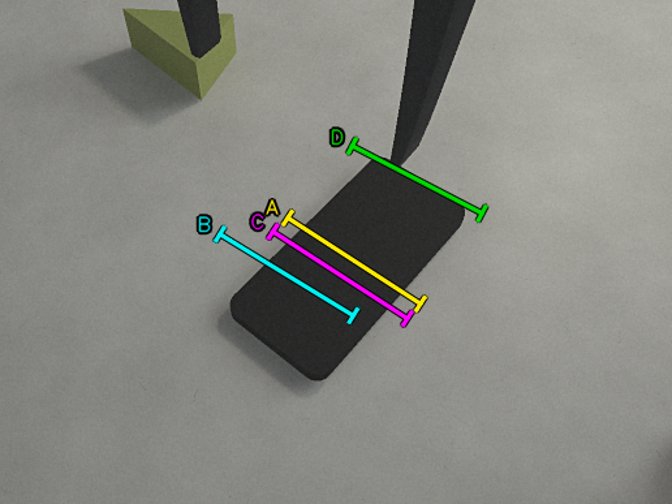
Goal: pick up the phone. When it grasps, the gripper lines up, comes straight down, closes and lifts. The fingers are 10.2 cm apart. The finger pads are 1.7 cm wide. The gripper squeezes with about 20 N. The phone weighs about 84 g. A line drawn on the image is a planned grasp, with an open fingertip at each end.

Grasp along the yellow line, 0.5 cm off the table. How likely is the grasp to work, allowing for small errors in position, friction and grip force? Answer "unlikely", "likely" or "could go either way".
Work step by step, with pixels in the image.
Open fingertips: (287, 217) and (420, 303)
Way in: clear.
The fingers overlap it by 0.4 cm from their tips.
Width at the pads: 7.4 cm
Once gripped, the pads press on it head-on.
Weight: about 84 g
Center of mass: (351, 259), 0.0 cm horizontally from the middle of where it's gripped
The pads can hold that.
Answer: likely
